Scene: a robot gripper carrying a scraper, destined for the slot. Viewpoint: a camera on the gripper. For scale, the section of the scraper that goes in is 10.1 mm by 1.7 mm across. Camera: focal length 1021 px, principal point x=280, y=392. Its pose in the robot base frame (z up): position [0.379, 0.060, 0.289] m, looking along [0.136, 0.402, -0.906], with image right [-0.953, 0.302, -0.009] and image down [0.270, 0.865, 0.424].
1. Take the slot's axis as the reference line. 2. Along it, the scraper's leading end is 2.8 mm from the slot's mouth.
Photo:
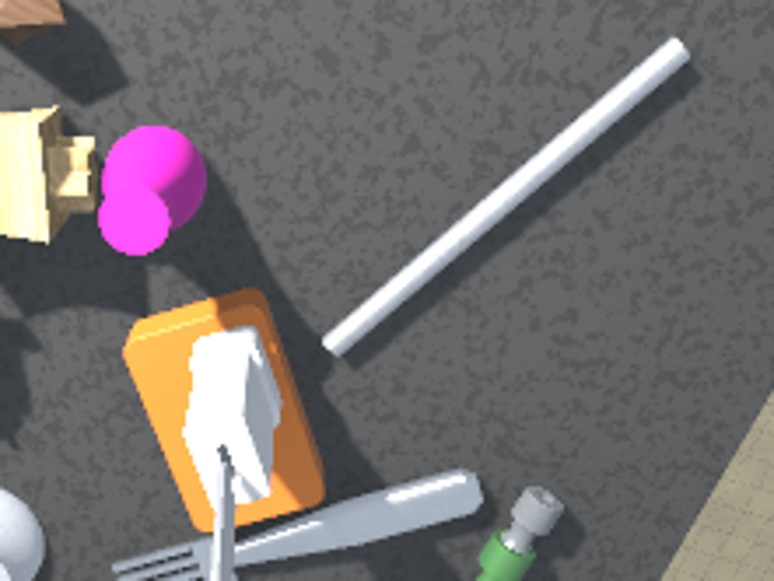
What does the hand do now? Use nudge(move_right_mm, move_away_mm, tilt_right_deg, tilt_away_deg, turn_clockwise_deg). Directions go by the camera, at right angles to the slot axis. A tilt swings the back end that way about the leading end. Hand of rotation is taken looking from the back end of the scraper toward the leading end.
nudge(-0.1, -0.1, -2, -1, -4)

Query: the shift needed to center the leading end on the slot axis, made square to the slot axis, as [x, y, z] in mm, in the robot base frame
[0.0, -0.1, 0.0]

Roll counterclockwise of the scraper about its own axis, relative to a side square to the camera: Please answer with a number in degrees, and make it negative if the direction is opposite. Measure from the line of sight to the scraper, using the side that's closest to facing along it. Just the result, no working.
17

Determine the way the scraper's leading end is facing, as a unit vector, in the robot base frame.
[0.03, -0.02, -1.00]

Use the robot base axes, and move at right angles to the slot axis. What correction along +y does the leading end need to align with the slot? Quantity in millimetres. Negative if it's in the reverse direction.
-0.1

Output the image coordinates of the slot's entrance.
x=227, y=464

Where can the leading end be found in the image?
x=227, y=470

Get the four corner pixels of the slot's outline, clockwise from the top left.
x=215, y=446, x=225, y=444, x=240, y=482, x=230, y=485

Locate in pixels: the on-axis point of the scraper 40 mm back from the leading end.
x=222, y=568

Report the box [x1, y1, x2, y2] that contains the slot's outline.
[215, 444, 240, 485]

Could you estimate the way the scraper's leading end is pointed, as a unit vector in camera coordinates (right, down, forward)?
[-0.02, -0.44, 0.90]

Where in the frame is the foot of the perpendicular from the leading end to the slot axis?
x=227, y=470

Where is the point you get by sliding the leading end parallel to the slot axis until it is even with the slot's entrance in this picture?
x=228, y=465
